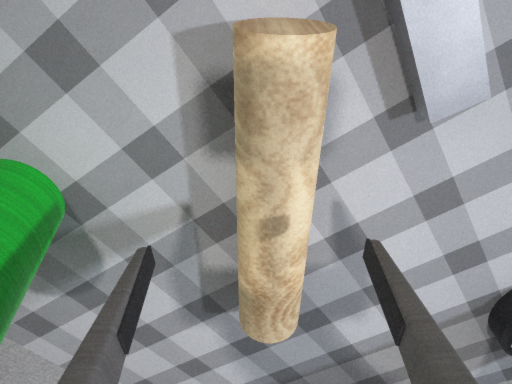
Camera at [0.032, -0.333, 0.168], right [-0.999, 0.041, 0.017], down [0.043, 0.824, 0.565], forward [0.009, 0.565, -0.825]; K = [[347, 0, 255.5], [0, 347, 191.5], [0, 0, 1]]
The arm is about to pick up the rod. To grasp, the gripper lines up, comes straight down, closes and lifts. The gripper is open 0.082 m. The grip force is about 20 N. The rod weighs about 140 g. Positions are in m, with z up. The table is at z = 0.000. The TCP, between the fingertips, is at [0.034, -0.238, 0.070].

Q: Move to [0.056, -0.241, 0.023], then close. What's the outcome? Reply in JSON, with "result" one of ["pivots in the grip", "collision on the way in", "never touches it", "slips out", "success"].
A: {"result": "collision on the way in"}

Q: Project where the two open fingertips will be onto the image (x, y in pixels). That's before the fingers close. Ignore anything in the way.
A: [127, 184] and [292, 178]

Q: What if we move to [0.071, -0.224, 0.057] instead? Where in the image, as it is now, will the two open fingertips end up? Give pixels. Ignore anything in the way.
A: [81, 260] and [267, 254]

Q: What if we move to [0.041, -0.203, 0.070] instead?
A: [152, 312] and [335, 306]

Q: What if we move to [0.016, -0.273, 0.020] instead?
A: [201, 117] and [384, 111]

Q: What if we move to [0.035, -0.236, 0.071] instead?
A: [150, 261] and [360, 254]

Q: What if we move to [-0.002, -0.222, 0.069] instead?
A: [246, 277] and [442, 271]

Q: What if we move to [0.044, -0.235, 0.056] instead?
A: [138, 237] and [330, 230]
